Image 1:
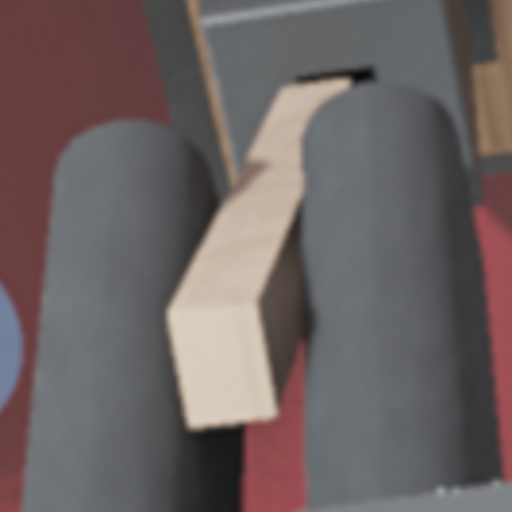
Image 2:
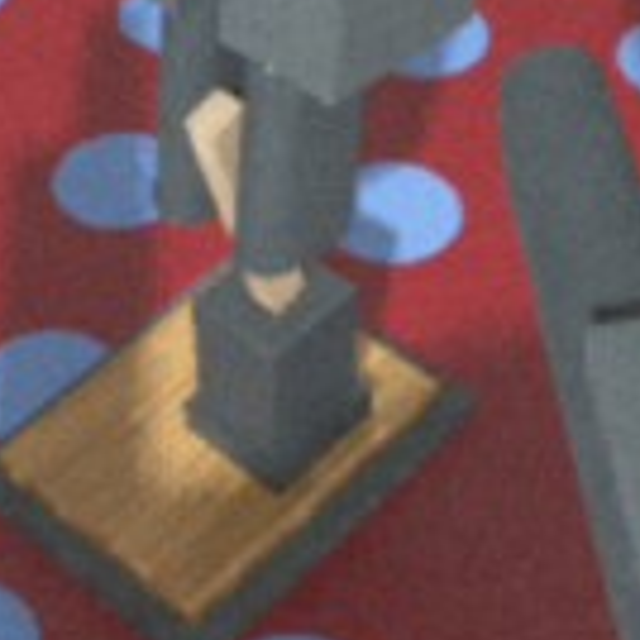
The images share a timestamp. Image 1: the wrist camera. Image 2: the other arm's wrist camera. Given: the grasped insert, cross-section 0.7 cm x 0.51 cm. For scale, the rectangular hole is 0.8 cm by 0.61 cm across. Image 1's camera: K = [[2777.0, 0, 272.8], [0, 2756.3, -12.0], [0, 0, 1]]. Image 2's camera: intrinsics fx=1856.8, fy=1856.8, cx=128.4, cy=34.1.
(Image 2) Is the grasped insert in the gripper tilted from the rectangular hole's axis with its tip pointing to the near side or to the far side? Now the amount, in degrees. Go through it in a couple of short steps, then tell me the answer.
Tip at (279, 291)
50 mm back along its center line: (219, 126)
If it were straight, that would be at (271, 61)
The difference has a component of 53.3 px to the near side
At about 4.51 px/mm, that's 53.3 / 4.51 = 11.8 mm
Its rear end leans asin(11.8 / 50) = 14° that way, so its tip points to the far side
So: Far side, 14 deg
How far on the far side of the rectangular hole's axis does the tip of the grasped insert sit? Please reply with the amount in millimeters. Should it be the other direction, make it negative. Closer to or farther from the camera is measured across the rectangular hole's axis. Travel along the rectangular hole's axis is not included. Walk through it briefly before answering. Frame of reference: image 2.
Image 2: tip at (279, 291), rectangular hole at (272, 291)
Image 1: tip at (323, 127), rectangular hole at (343, 117)
Let g be the gap along the axis, d the offset away from image 2's camera, and s the offset to the right in image 2
s ≈ 1.1 mm
In image 2 it looks 0.0 mm out along the axis: 0.68 g + 0.74 d = 0.0
In image 1 it looks -1.5 mm across the axis (right is positive): 0.81 d - 0.58 s = -1.5
Solving: g = 1.2 mm, d = -1.1 mm
So: -1.1
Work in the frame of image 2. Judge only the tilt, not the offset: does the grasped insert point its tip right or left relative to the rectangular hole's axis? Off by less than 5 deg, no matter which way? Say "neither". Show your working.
Tip at (279, 291)
50 mm back along its center line: (219, 126)
If it were straight, that would be at (271, 61)
The difference has a component of 53.6 px left
At about 6.84 px/mm, that's 53.6 / 6.84 = 7.8 mm
Its rear end leans asin(7.8 / 50) = 9° that way, so its tip points right
So: Right
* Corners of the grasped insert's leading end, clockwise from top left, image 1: (283, 88), (349, 79), (364, 166), (298, 175)
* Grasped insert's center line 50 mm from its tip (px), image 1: (230, 345)
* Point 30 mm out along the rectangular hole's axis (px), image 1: (341, 341)
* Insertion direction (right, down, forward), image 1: [0.03, -0.47, 0.88]
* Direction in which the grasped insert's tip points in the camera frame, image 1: [0.13, -0.21, 0.97]
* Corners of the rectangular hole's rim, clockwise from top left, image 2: (242, 296), (275, 269), (302, 287), (270, 314)
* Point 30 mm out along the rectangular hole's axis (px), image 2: (267, 160)
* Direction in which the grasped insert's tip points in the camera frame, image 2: [0.24, 0.58, 0.78]
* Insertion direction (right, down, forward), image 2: [0.08, 0.77, 0.63]
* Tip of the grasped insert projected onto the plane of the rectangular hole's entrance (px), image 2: (279, 296)
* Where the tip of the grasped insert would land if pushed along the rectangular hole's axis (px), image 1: (324, 119)
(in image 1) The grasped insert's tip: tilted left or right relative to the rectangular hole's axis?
Right
